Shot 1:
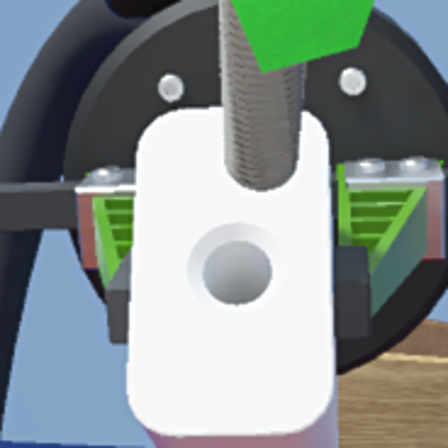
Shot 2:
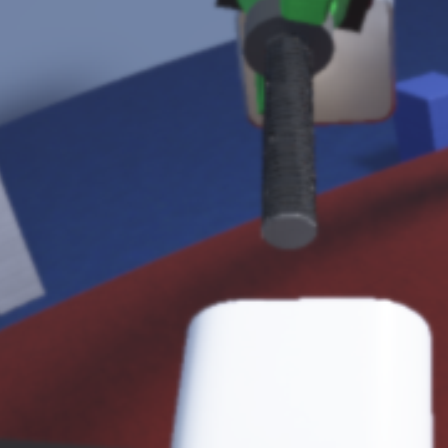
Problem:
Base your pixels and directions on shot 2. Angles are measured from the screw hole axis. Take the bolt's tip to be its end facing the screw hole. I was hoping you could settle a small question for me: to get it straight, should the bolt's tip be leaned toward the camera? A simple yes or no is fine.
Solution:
Yes

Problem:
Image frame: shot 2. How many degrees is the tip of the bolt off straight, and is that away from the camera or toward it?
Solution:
3°, away from the camera

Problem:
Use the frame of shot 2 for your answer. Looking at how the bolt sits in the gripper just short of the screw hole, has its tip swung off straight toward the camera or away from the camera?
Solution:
Its tip has swung 3° away from the camera.

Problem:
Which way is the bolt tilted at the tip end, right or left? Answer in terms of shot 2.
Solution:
Right

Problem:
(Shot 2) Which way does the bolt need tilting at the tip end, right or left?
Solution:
Left

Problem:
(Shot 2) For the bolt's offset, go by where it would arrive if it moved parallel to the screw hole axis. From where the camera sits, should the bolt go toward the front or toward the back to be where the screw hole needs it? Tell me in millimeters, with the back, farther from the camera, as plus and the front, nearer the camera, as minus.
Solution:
-1 mm

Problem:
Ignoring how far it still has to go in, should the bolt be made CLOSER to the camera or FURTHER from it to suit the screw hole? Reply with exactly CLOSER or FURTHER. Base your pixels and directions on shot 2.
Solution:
CLOSER

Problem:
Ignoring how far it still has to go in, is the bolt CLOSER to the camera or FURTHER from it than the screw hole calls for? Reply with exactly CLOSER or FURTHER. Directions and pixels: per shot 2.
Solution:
FURTHER

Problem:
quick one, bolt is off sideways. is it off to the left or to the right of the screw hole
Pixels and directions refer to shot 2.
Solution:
to the left
